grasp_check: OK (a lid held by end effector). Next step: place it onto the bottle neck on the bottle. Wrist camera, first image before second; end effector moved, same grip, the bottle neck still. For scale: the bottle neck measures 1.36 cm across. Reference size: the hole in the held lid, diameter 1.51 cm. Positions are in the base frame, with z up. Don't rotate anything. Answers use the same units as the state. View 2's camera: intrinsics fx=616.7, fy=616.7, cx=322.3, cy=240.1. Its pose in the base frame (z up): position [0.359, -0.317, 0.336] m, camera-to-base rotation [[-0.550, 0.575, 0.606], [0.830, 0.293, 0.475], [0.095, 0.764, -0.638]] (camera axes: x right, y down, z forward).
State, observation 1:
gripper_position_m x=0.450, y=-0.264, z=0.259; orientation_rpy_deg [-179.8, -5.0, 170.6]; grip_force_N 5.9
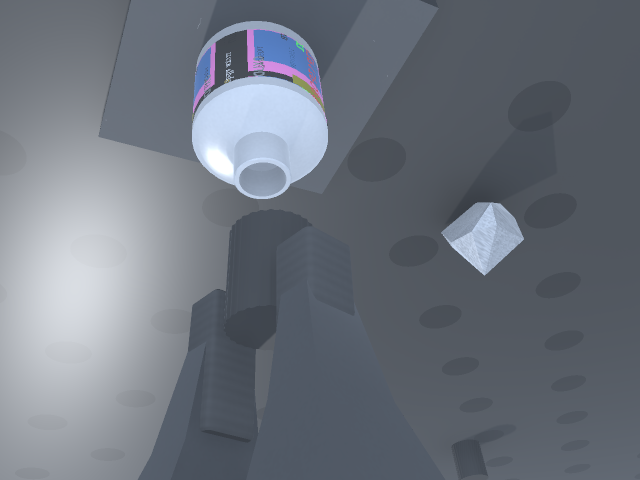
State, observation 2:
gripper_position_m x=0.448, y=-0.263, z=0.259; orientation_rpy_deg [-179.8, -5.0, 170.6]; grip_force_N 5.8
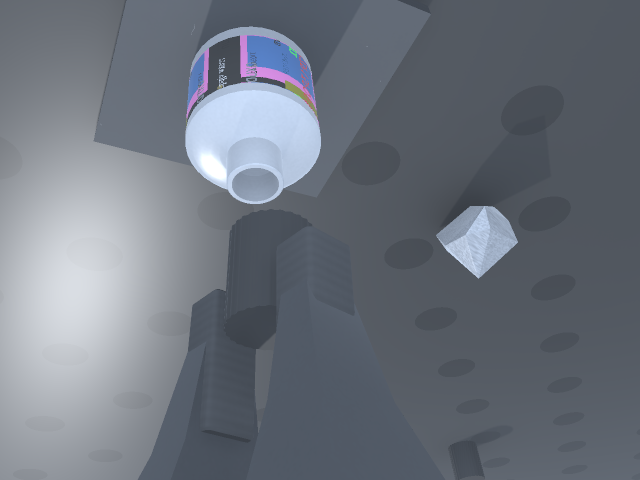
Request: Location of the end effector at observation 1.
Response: x=0.450, y=-0.264, z=0.259
